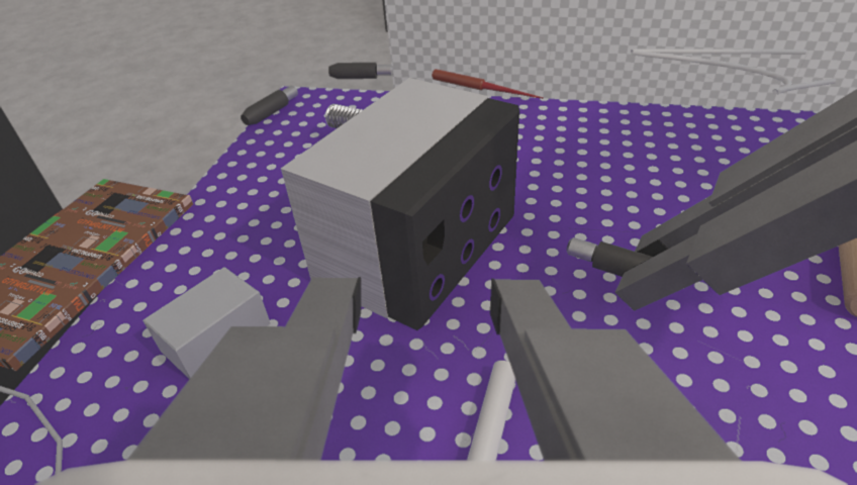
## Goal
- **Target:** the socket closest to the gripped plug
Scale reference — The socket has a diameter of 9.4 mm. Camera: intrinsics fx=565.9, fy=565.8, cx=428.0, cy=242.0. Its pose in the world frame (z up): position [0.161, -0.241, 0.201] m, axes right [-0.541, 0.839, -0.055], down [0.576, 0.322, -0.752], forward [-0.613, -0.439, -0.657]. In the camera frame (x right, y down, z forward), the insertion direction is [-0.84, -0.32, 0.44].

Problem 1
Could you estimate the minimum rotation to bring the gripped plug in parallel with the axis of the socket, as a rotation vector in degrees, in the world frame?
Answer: [0, 0, -2]

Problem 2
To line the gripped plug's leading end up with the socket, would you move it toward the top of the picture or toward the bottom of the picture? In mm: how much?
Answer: 0.0 mm

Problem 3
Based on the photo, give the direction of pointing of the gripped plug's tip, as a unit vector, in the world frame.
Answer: [0.03, -1.00, 0.00]

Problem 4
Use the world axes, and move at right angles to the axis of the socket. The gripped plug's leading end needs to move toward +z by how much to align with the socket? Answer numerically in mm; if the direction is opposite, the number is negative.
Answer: 0.0

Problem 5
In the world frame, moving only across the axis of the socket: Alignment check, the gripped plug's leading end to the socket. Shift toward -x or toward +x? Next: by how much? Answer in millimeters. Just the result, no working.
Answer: 0.0 mm

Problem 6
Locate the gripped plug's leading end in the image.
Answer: (568, 245)

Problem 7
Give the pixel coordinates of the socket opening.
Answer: (494, 219)

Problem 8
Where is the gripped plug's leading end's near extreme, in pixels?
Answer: (567, 244)

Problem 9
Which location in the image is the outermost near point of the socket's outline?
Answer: (491, 218)

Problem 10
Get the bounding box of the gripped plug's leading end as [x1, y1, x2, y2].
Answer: [566, 239, 570, 251]

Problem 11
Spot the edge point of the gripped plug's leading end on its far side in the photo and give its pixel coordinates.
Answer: (569, 245)

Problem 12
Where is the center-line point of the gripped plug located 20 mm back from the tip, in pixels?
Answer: (609, 258)

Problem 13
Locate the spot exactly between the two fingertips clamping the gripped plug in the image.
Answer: (636, 272)

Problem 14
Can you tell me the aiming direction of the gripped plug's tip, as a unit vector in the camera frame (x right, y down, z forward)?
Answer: [-0.86, -0.30, 0.42]

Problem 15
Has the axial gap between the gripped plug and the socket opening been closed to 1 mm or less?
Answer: No

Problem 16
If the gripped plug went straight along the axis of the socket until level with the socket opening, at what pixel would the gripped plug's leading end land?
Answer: (494, 220)

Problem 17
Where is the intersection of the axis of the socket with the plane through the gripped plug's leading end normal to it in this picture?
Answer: (568, 245)
